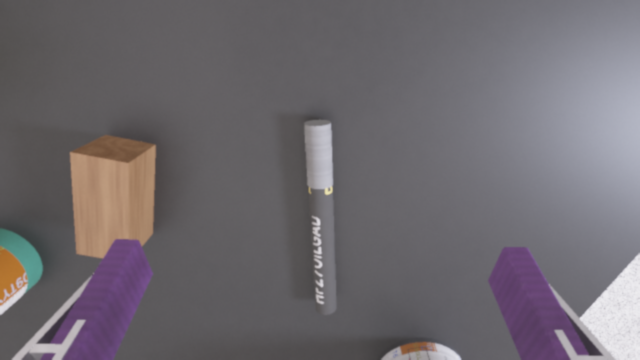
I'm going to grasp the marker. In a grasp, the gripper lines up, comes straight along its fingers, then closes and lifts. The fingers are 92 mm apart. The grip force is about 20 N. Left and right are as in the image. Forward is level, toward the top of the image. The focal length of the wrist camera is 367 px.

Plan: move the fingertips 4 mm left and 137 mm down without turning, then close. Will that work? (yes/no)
yes
